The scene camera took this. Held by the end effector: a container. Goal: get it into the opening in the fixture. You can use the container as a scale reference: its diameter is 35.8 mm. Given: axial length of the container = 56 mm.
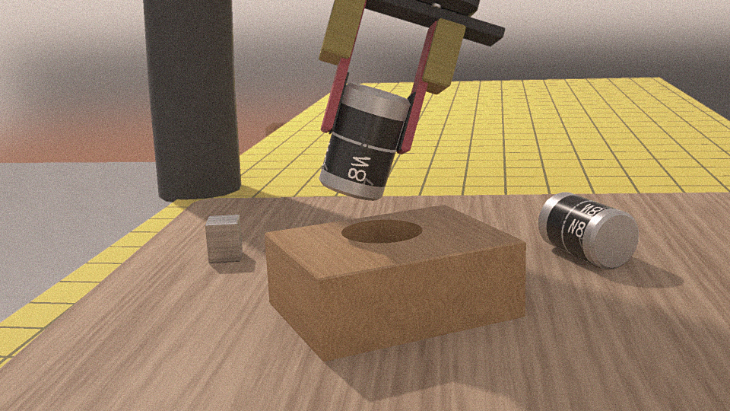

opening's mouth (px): (381, 230)
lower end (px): (349, 190)
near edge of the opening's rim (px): (383, 243)
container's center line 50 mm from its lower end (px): (375, 102)
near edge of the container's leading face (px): (349, 196)
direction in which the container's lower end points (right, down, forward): [-0.28, 0.94, 0.19]
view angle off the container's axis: 80 degrees
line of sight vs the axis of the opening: 73 degrees
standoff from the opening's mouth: 20.1 mm
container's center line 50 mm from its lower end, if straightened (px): (345, 98)
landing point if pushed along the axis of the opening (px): (351, 226)

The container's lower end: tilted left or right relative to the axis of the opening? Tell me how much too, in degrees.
left, 19 degrees

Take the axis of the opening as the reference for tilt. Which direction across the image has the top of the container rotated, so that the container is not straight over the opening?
Right

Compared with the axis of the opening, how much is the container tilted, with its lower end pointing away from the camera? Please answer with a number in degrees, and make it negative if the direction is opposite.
-4

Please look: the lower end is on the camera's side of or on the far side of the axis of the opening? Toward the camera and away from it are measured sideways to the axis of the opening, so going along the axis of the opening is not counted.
far side

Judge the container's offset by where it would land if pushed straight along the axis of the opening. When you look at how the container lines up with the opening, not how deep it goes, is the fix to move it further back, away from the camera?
No
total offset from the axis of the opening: 19.8 mm
